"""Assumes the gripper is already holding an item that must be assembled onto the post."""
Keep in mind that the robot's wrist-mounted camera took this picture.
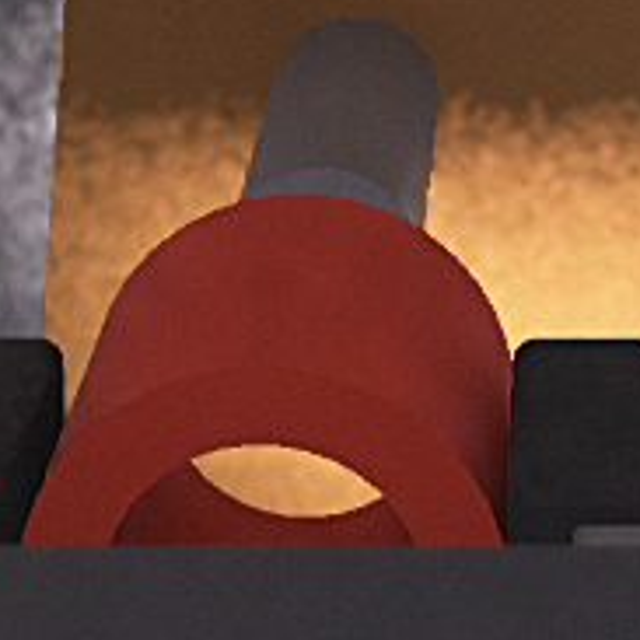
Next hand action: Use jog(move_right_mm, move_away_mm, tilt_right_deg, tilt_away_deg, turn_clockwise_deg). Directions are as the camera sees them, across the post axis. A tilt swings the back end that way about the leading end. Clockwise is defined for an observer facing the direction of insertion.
jog(-0.4, -1.0, 0, 0, 0)
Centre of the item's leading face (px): [304, 389]
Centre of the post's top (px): [322, 260]
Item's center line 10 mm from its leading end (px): [285, 485]
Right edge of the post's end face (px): [418, 278]
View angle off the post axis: 24 degrees

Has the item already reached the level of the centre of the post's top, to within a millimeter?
No
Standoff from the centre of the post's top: 13.9 mm
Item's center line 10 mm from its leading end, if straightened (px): [285, 485]
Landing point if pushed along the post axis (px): [326, 277]
